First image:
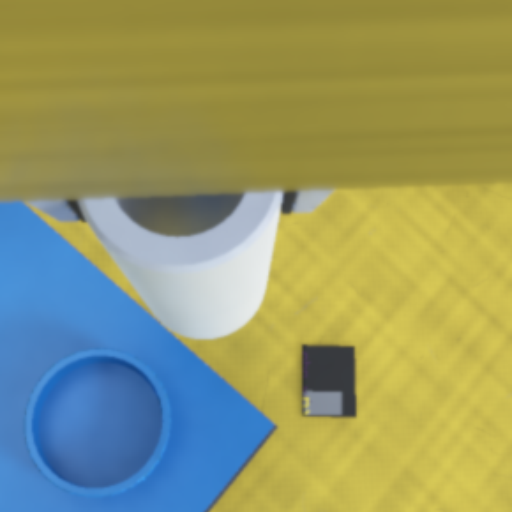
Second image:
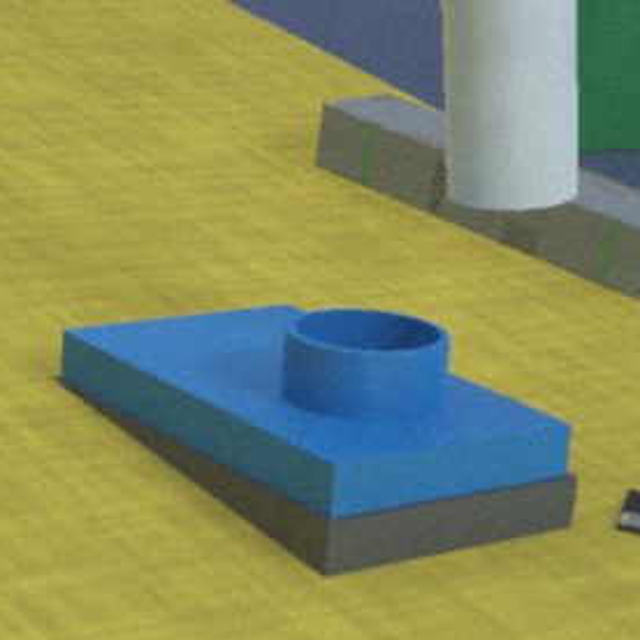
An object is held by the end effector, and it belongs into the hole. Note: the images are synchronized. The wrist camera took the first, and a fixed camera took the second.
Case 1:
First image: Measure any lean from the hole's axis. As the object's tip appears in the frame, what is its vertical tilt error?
Tip tilted up
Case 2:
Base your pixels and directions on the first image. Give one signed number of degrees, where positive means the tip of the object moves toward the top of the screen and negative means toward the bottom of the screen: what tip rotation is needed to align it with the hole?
-3.7
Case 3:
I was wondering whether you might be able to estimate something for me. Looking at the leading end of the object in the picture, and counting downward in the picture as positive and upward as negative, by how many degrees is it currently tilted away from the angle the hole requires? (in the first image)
-3.7°
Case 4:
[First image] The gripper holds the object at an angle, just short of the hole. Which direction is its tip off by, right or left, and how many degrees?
Right, 5.5 degrees
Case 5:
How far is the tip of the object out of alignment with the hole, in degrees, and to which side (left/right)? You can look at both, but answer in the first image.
5.5 degrees, right
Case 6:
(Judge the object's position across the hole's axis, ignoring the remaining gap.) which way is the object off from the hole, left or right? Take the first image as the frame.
right
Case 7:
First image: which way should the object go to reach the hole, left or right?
left
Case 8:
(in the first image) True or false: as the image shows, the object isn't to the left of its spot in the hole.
True
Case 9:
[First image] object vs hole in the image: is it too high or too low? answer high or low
high
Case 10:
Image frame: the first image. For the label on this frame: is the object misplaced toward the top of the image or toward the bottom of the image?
Top
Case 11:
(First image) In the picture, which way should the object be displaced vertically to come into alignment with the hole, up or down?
Down
